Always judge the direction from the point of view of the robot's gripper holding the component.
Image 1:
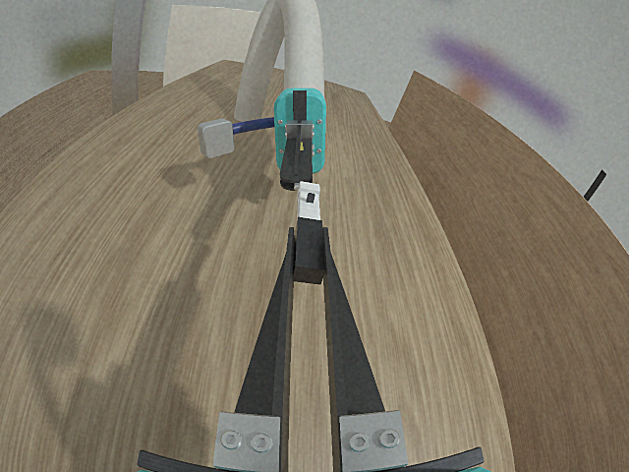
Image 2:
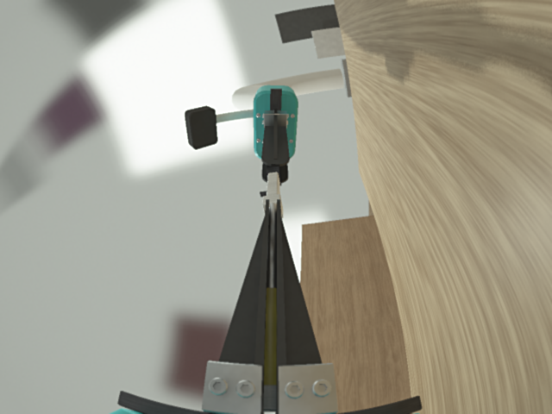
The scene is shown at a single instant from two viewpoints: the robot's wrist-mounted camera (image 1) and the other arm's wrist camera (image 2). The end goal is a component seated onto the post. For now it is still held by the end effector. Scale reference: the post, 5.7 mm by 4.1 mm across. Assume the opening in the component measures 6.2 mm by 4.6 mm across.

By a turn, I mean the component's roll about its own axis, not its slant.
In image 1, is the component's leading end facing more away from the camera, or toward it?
away
